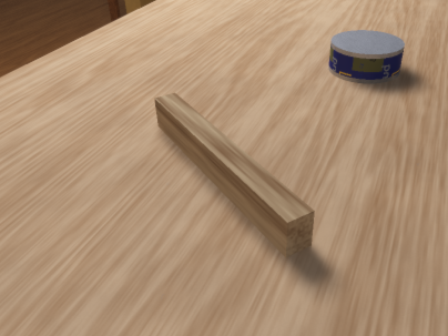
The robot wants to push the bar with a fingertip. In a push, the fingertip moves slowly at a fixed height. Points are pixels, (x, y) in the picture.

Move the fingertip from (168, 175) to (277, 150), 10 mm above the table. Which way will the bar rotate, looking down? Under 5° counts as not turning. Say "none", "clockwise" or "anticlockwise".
clockwise
